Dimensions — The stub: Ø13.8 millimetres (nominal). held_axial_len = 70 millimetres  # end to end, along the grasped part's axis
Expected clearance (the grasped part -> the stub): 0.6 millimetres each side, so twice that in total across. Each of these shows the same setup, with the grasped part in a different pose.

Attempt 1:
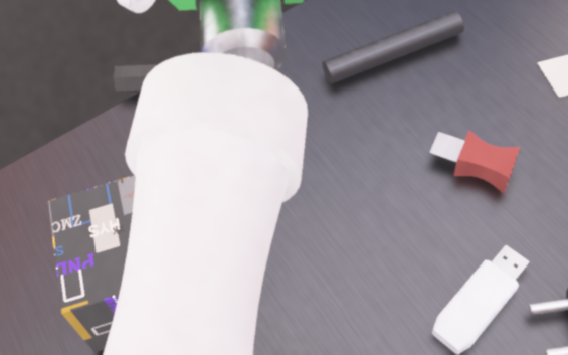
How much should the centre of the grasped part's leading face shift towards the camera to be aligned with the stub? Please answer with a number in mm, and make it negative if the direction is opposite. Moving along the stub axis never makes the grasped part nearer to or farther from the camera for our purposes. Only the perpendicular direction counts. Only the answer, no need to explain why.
0.3
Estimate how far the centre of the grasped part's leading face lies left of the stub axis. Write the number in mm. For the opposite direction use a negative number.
3.4
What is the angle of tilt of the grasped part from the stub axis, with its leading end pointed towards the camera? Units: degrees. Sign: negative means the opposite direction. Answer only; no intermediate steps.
0

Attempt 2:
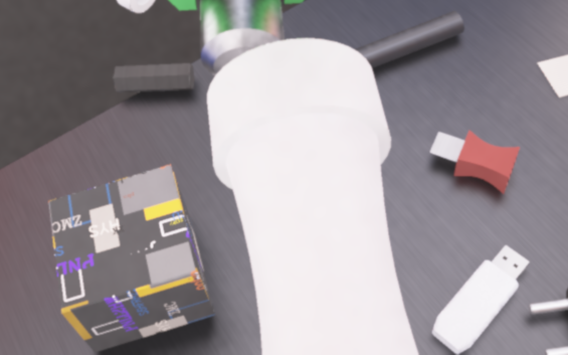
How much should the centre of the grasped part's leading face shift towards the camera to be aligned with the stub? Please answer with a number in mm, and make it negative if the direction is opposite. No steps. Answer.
-0.1
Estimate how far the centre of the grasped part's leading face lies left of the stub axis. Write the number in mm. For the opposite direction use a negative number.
-6.9
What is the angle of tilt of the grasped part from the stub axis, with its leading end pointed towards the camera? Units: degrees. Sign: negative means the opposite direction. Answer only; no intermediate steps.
0

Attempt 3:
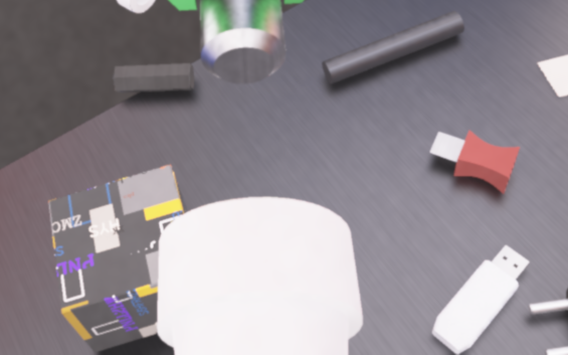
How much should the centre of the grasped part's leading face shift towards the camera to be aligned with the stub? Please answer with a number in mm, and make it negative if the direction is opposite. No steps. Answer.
0.0
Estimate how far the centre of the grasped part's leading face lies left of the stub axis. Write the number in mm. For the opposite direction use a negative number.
0.0
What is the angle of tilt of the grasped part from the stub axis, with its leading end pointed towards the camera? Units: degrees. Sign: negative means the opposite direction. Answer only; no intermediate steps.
0

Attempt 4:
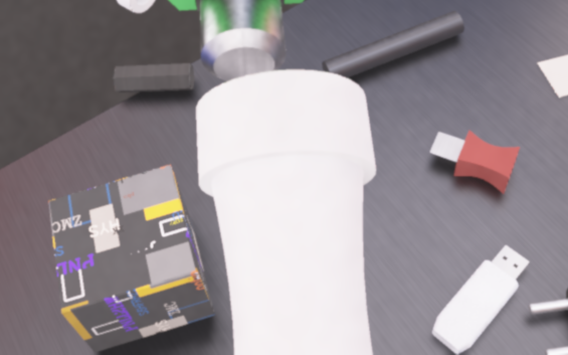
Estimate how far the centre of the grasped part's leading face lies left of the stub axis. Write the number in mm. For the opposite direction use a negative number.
-5.1
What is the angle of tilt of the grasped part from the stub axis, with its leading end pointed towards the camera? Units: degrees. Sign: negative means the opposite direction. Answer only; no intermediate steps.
12

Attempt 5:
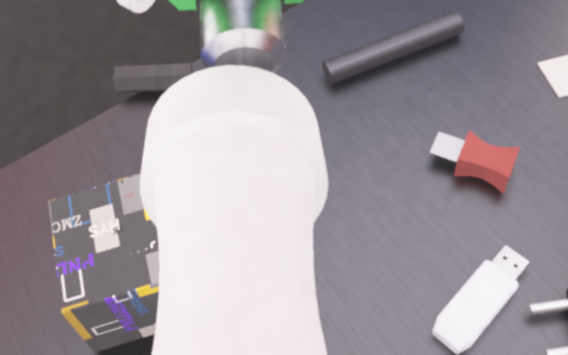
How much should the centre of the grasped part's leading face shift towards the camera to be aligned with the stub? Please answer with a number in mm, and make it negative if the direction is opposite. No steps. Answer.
0.8
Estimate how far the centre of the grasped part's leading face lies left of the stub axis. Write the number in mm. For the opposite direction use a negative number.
2.4
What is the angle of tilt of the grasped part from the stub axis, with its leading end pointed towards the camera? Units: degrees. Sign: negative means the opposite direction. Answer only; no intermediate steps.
-21

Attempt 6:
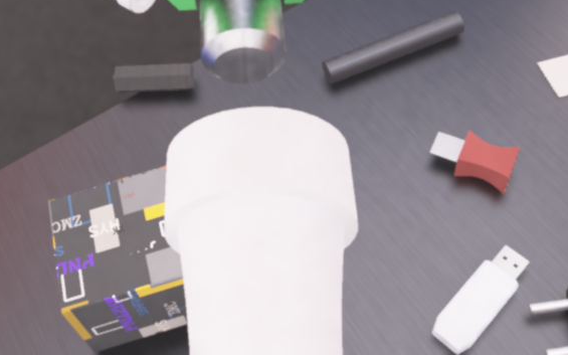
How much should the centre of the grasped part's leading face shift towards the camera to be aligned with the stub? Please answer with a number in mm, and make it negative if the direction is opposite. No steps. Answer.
-2.0
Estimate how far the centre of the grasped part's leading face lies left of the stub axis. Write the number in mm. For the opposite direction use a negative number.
-1.1
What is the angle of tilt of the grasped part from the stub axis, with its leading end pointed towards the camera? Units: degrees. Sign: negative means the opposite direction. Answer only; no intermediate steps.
0

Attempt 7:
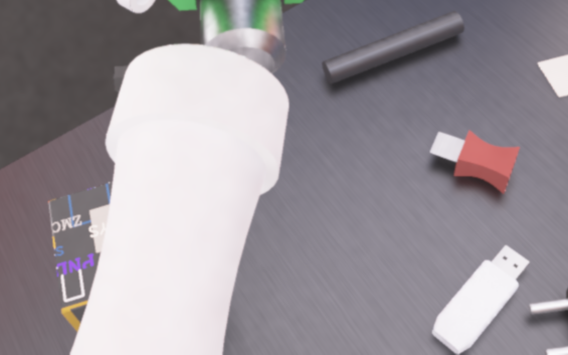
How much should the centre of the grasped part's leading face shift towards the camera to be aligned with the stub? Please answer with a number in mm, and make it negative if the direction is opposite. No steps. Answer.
-0.2
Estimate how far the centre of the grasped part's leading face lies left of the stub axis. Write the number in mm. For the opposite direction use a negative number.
6.1
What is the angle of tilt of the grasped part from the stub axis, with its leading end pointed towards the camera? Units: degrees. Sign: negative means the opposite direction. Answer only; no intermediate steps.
2

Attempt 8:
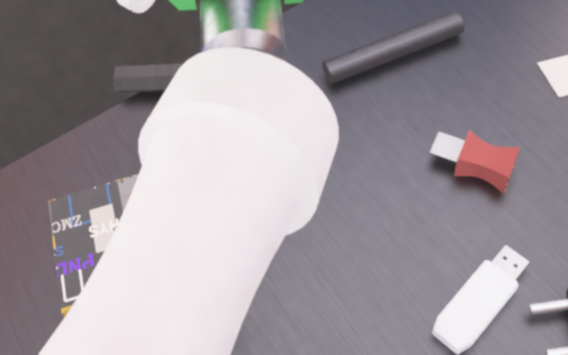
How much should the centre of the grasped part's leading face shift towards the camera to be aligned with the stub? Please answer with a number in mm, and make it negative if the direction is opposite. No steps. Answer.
-3.4
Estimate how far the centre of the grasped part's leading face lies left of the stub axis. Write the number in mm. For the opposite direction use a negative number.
-0.8
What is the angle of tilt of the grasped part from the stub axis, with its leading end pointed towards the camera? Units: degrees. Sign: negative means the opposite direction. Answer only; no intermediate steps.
-14
